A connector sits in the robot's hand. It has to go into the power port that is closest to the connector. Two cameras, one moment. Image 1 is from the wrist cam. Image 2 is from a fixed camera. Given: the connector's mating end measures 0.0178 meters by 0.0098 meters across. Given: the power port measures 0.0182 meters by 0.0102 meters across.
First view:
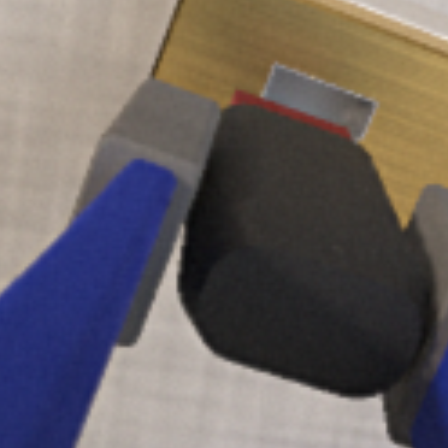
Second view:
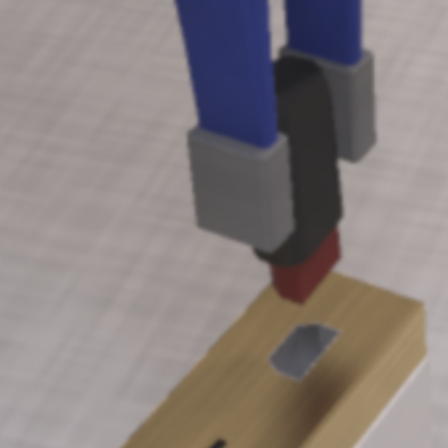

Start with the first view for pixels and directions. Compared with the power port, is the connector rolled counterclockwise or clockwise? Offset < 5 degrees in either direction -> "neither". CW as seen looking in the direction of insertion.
neither
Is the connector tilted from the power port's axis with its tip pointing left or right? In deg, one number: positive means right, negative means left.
-2
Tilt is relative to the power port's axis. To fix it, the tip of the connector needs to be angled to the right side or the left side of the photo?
It needs to be angled to the right side.
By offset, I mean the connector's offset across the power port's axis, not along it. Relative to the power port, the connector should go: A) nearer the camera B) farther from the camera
B
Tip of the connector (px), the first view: [280, 137]
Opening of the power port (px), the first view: [315, 111]
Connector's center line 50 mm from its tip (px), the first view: [305, 295]
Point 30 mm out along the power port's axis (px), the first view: [325, 169]
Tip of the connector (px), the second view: [304, 275]
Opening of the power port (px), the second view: [301, 348]
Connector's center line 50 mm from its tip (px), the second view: [282, 105]
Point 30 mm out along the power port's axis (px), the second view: [291, 252]
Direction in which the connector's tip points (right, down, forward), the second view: [0.05, 0.73, 0.68]
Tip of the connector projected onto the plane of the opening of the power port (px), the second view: [309, 331]
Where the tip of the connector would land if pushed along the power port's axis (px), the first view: [279, 107]
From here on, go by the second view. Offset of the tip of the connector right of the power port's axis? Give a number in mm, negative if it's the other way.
2.3
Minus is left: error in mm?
2.3 mm
